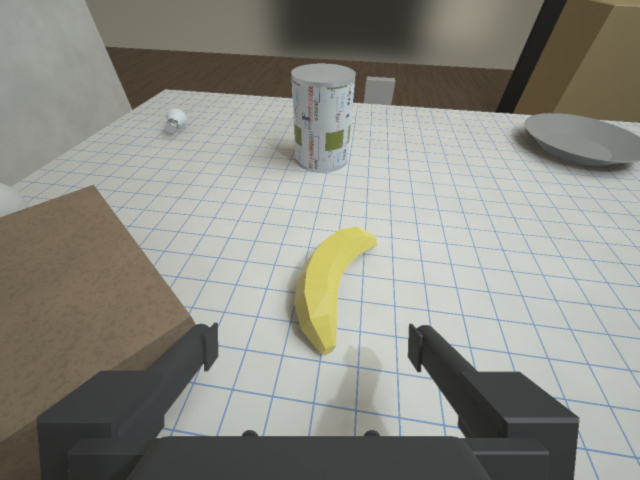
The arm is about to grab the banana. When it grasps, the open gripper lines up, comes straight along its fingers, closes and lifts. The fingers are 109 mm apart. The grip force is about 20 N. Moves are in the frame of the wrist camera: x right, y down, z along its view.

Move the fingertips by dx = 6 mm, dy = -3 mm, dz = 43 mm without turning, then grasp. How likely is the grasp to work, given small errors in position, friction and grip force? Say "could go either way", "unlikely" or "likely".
could go either way
